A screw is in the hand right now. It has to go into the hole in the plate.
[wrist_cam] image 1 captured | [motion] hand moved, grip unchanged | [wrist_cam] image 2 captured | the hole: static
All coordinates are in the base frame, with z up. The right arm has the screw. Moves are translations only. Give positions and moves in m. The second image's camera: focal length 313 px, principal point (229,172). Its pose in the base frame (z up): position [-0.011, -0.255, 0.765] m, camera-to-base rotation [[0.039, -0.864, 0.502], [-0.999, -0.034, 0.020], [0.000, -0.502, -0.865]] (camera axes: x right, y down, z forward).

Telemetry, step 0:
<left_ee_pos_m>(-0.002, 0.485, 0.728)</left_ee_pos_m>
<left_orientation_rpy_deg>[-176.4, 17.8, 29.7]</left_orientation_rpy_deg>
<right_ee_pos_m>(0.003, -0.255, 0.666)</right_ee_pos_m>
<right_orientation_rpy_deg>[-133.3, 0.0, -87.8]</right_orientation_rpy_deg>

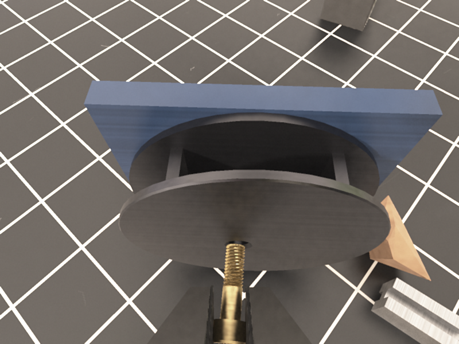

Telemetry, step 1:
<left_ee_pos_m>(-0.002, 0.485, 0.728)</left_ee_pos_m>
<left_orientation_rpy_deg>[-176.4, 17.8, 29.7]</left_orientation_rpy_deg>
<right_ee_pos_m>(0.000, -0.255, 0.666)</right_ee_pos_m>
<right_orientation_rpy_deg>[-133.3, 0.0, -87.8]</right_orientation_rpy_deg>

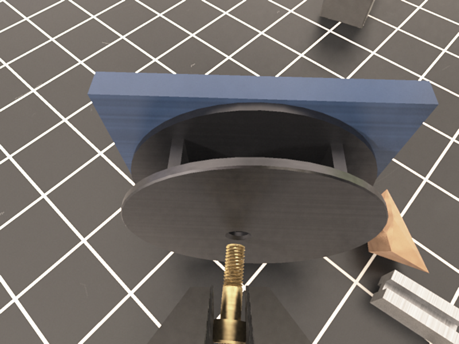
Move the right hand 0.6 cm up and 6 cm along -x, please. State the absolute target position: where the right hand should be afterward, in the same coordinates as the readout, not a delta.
(-0.060, -0.255, 0.672)

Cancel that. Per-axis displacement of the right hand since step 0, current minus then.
(-0.003, 0.000, 0.000)

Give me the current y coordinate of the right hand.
-0.255 m
